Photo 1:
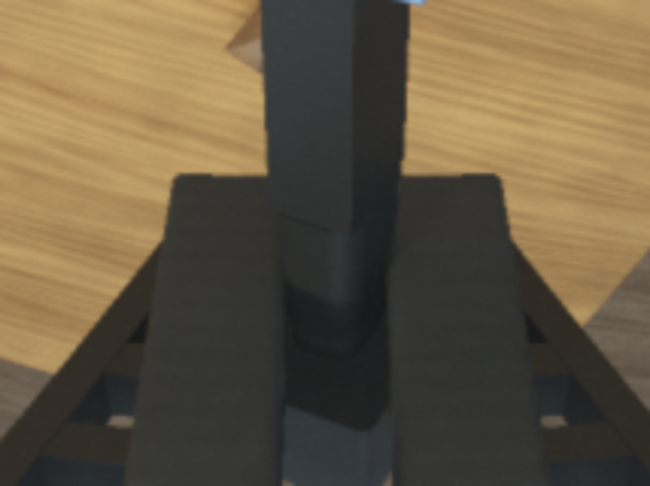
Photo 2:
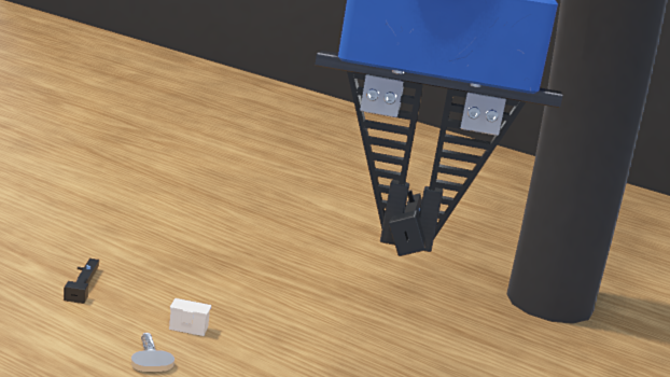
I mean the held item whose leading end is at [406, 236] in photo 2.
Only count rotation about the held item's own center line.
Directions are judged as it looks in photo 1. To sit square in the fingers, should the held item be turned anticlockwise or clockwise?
anticlockwise
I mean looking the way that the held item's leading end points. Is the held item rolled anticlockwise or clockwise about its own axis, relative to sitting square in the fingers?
clockwise
